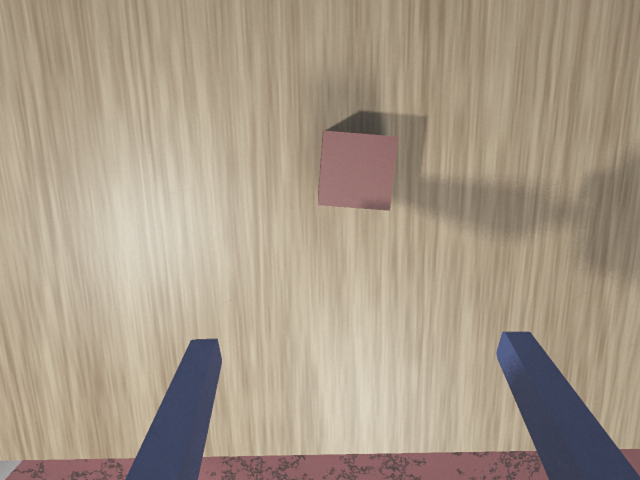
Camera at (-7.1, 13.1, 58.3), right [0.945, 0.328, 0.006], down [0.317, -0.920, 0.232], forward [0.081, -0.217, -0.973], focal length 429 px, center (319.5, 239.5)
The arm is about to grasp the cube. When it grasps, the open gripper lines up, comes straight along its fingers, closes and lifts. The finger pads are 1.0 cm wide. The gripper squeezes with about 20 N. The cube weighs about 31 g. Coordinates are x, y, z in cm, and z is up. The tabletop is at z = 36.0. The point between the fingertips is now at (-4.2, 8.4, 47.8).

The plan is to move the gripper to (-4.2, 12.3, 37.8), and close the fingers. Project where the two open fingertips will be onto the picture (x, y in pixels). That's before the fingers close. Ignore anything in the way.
(289, 176) and (447, 172)

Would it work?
Yes.

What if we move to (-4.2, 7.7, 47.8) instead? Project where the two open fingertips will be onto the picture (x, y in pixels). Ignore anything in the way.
(213, 370) and (488, 363)

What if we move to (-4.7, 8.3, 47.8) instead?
(203, 345) and (483, 338)
